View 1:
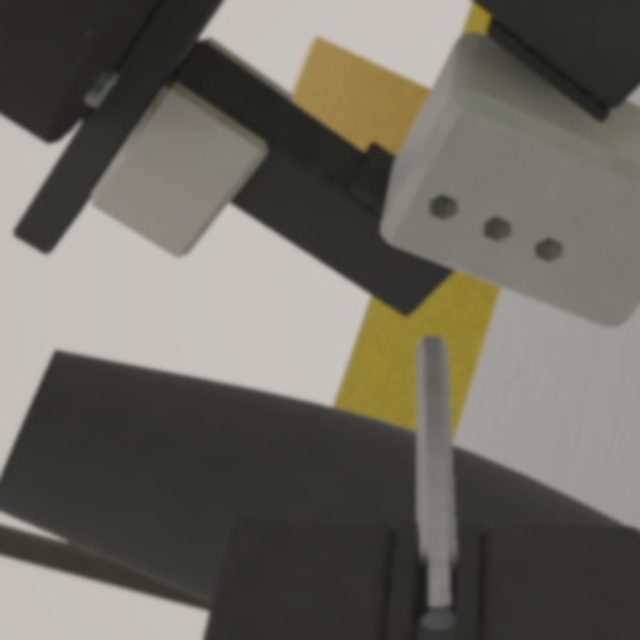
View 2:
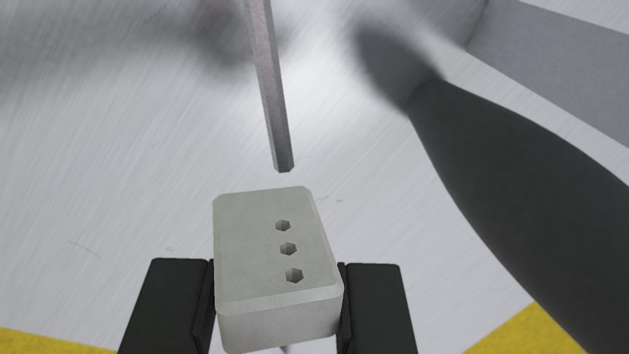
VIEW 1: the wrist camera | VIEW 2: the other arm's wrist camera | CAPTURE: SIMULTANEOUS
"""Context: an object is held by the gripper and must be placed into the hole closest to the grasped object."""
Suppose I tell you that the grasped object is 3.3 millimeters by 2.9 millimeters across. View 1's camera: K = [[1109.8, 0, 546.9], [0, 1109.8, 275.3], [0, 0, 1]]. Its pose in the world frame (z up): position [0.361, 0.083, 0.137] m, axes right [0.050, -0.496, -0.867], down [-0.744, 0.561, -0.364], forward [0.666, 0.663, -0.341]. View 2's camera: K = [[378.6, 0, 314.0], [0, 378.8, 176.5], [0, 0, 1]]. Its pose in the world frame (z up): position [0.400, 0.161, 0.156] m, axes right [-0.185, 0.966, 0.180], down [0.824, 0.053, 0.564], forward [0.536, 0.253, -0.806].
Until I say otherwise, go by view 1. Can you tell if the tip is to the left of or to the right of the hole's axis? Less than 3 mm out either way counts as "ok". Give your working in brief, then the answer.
Tip at [431, 345], hole at [443, 207]
Gap along the axis ≈ 27.1 mm
Pushed straight in, it lands at [449, 196]
Its miss has a component of 5.0 px right
Scale that way ≈ 8.04 px/mm
Offset = 5.0 / 8.04 = 0.6 mm
Final answer: ok
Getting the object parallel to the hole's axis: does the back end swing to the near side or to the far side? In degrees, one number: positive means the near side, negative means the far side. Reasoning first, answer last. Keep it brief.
Tip at [431, 345]
30 mm back along its center line: [437, 567]
If it were straight, that would be at [401, 588]
The difference has a component of 21.5 px to the near side
At about 7.05 px/mm, that's 21.5 / 7.05 = 3.0 mm
Its back end leans asin(3.0 / 30) = 6° that way, so its tip points to the far side
Final answer: -6
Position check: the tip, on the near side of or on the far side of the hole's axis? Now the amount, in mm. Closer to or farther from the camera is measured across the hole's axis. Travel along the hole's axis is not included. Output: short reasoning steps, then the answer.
View 1: tip at [431, 345], hole at [443, 207]
View 2: tip at [284, 168], hole at [294, 275]
Let g be the gap along the axis, d the offset away from view 1's camera, and s the offset to the right in view 1
s ≈ 0.6 mm
In view 1 it looks 14.6 mm out along the axis: 0.59 g + 0.8 d = 14.6
In view 2 it looks -1.9 mm across the axis (right is positive): 0.87 d - 0.49 s = -1.9
Solving: g = 27.2 mm, d = -1.8 mm
Final answer: Near side, 1.8 mm
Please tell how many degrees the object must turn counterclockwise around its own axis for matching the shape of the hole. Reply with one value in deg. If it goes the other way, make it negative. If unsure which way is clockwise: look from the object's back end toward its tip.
-21
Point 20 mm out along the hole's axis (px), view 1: [429, 313]
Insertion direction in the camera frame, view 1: [0.00, -0.64, 0.77]
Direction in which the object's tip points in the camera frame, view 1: [-0.10, -0.57, 0.82]
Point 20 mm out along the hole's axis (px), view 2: [295, 200]
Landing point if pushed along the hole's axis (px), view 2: [284, 276]
